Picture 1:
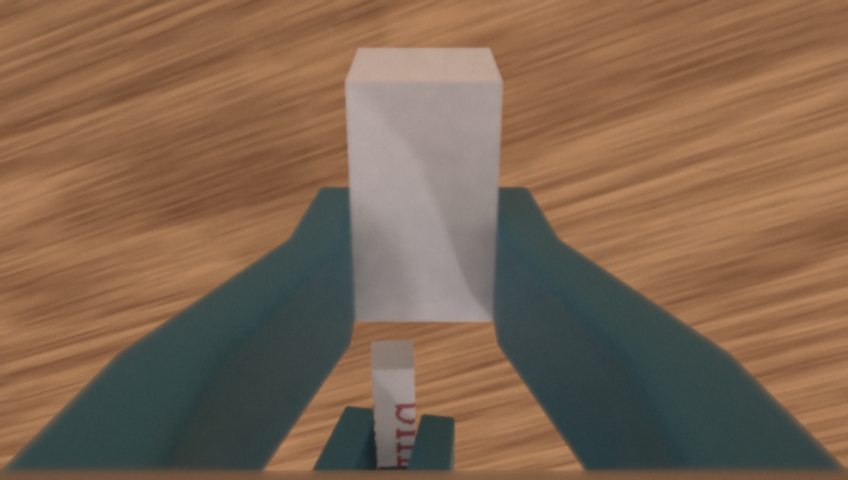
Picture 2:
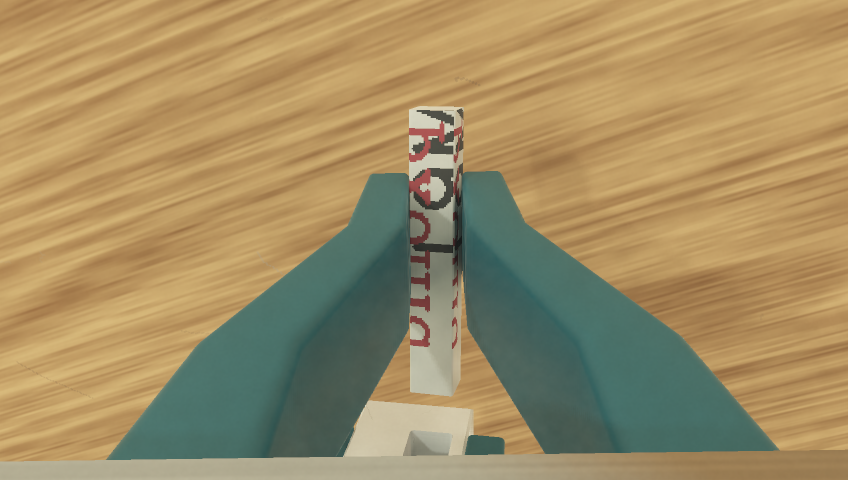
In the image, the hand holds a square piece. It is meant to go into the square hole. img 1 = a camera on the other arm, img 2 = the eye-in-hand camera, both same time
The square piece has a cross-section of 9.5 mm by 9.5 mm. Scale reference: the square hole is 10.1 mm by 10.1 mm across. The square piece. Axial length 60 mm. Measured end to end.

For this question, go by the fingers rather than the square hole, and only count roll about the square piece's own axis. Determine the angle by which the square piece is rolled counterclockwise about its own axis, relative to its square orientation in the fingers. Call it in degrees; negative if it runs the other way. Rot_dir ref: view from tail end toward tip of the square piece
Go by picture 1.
-12.9
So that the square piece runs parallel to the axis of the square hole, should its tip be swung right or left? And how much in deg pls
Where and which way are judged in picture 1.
right, 0.6 deg
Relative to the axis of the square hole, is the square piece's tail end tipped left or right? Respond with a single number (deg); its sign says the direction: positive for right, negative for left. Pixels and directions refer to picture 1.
0.6
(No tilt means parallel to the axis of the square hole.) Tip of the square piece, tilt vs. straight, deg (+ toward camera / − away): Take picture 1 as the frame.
9.0°
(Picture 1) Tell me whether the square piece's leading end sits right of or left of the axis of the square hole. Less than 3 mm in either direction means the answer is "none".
none
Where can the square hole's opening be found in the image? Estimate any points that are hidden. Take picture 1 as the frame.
(400, 289)
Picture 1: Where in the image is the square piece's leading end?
(392, 354)
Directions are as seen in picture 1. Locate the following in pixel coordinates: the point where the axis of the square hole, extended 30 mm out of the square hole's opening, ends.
(402, 403)
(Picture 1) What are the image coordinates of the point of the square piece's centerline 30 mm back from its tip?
(395, 446)
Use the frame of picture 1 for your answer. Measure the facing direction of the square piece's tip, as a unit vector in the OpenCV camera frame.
[0.00, -0.83, -0.56]
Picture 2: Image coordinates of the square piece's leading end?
(435, 385)
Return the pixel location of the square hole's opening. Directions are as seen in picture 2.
(428, 445)
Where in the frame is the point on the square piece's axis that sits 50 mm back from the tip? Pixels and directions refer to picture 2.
(436, 158)
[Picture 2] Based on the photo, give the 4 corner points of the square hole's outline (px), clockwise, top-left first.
(410, 429), (453, 433), (446, 461), (402, 457)
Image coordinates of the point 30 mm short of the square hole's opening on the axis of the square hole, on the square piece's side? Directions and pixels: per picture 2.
(425, 330)
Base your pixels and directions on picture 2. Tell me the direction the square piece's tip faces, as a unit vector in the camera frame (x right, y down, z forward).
[0.00, 0.97, 0.25]
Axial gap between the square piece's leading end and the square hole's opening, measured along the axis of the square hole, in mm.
16.5 mm
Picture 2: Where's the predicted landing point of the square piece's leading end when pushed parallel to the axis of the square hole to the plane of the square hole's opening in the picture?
(437, 446)
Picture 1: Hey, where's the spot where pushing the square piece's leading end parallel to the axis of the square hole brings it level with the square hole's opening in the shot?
(391, 289)
